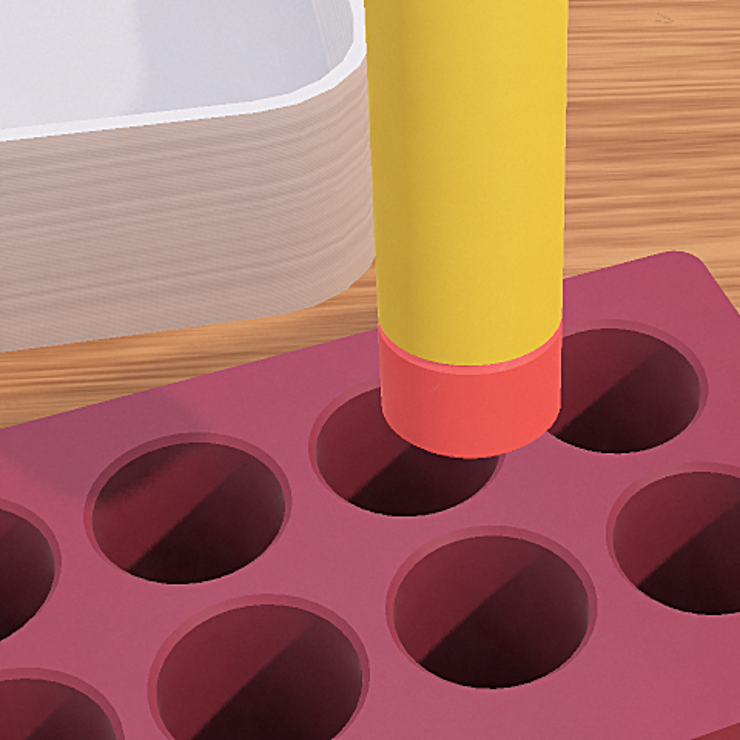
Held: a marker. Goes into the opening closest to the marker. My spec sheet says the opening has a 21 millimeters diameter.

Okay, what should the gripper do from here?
Swing the marker's top 8° closer to the camera, pivoting on its bottom. Shift the marker 2.0 mm right and 4.3 mm farther from the camera. Then push it straight in.
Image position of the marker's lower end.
(471, 408)
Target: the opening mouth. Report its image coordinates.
(491, 604)
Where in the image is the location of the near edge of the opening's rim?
(492, 683)
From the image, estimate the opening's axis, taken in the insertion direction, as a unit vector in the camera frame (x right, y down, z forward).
[-0.05, 0.71, 0.70]
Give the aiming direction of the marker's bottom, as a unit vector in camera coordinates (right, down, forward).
[-0.04, 0.80, 0.60]
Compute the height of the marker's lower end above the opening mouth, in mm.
34.3
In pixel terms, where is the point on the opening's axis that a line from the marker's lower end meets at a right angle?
(492, 376)
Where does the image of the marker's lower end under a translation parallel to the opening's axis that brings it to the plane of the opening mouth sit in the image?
(473, 636)
